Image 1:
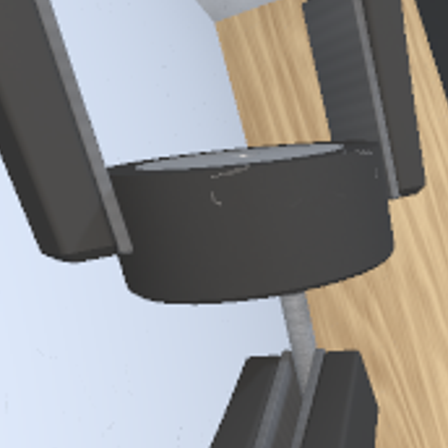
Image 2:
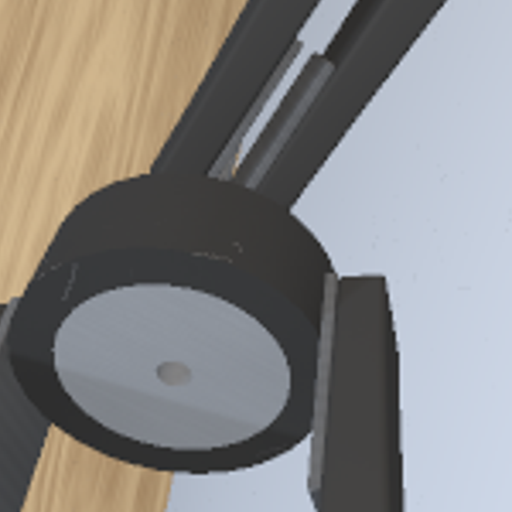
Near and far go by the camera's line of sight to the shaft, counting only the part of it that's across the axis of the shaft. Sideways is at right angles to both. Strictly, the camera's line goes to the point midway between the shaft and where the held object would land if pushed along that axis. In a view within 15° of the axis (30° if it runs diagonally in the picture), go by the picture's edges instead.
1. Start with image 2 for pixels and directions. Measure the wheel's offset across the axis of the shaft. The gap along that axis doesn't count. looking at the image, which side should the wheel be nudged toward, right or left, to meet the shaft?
left
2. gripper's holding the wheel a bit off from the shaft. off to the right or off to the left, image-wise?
to the right
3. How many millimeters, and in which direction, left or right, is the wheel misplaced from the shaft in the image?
2.6 mm, right
